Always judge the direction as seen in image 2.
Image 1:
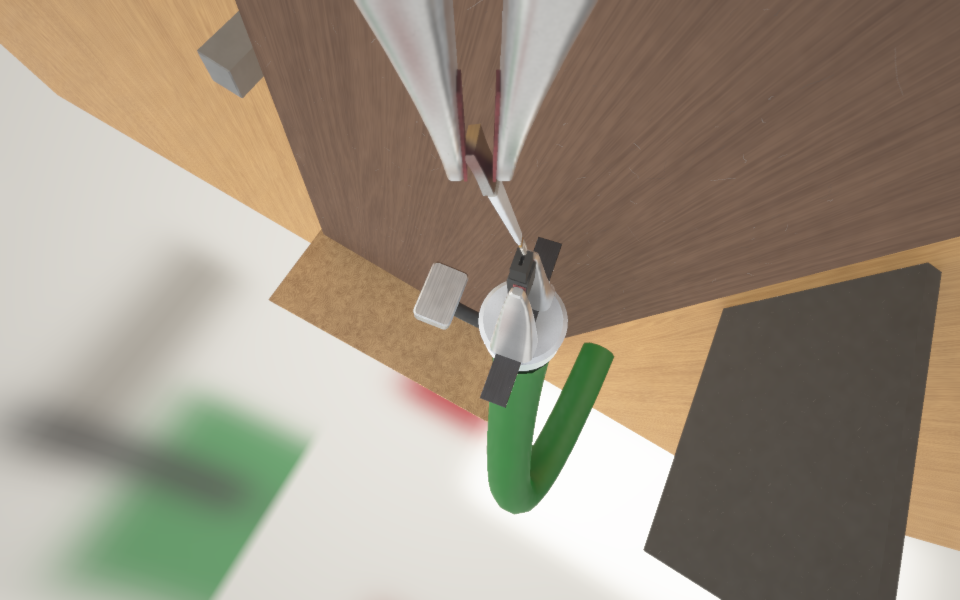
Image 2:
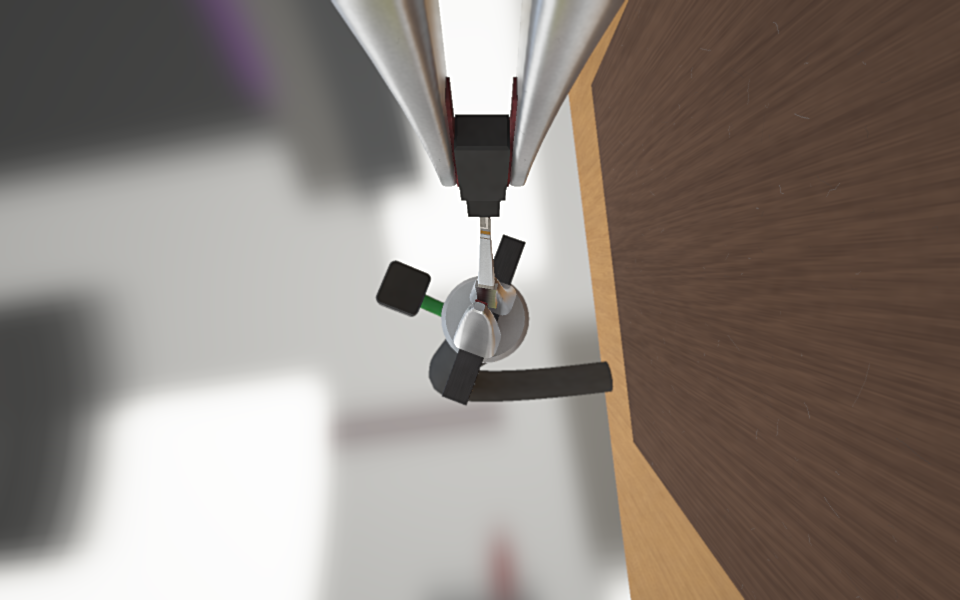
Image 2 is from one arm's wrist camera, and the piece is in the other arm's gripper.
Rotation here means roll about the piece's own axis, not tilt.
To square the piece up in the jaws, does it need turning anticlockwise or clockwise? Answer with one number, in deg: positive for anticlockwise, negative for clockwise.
-10
